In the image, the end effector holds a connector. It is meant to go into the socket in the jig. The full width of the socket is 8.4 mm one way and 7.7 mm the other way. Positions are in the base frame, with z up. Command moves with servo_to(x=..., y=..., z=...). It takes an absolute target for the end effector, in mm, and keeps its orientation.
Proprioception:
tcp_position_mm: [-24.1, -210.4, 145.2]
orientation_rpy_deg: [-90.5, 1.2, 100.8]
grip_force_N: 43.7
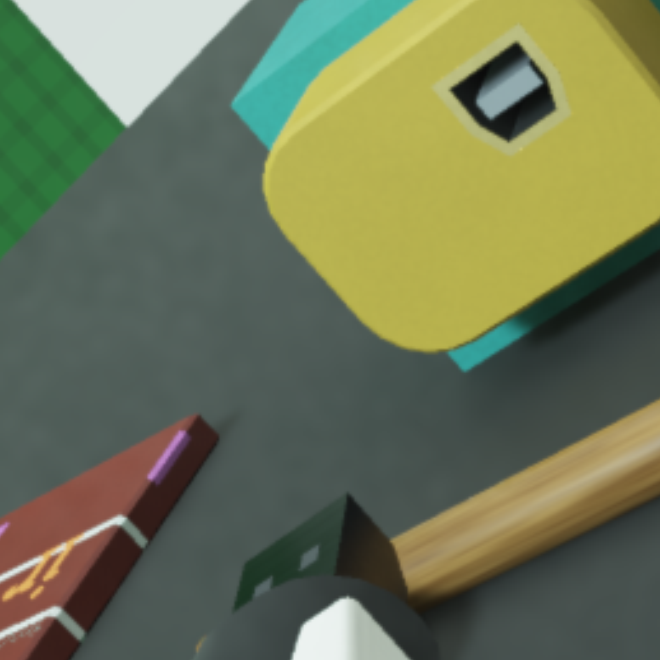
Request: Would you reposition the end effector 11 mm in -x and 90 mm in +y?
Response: servo_to(x=-35.1, y=-120.4, z=145.2)
